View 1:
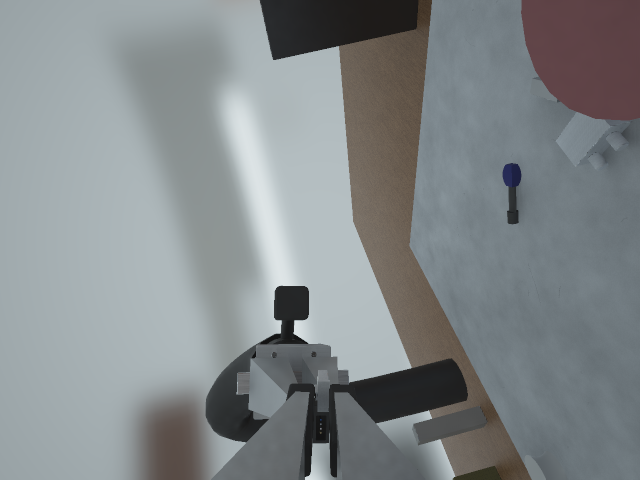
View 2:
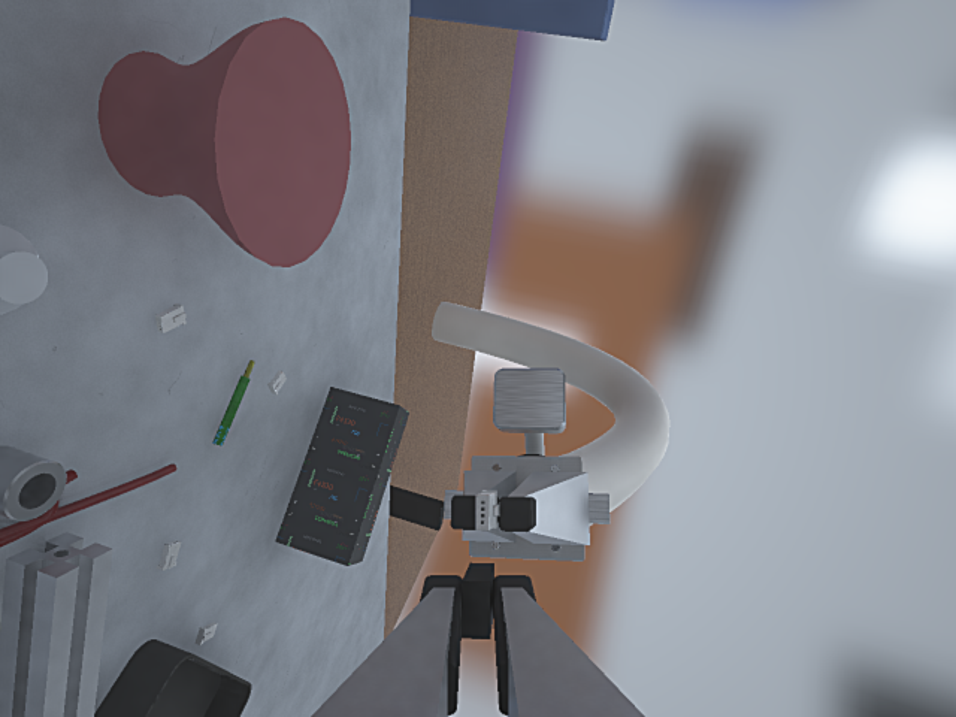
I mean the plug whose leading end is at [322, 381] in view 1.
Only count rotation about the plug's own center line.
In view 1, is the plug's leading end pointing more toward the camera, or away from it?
away

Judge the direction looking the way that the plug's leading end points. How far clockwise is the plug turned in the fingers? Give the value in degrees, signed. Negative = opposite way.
0
